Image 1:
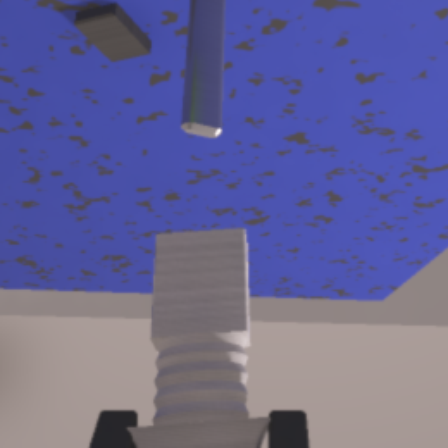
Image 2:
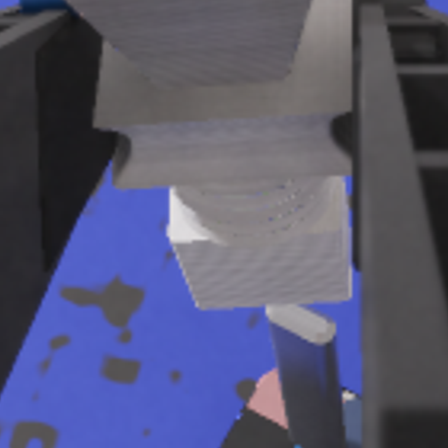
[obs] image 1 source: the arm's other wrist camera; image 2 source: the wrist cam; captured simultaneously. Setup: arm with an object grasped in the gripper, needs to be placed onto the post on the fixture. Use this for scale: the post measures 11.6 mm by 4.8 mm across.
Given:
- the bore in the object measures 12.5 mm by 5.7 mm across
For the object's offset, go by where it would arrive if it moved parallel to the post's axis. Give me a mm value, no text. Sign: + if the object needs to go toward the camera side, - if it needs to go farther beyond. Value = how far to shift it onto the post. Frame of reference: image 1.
-3.9
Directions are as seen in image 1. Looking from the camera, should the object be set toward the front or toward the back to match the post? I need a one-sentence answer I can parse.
It should be set toward the back.
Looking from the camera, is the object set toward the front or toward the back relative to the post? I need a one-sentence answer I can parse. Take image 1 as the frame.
It is set toward the front.
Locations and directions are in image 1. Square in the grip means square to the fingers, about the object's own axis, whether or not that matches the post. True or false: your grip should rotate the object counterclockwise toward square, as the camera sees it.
False
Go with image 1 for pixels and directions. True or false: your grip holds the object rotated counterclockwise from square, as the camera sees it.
True
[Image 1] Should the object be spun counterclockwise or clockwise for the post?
Clockwise
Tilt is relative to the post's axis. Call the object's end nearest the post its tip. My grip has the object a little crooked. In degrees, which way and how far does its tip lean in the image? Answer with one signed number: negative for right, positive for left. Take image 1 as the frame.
2°
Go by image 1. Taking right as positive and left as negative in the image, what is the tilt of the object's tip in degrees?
-2°
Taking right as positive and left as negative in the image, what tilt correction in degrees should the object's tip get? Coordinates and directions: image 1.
2°
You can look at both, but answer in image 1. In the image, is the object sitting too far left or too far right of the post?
Right
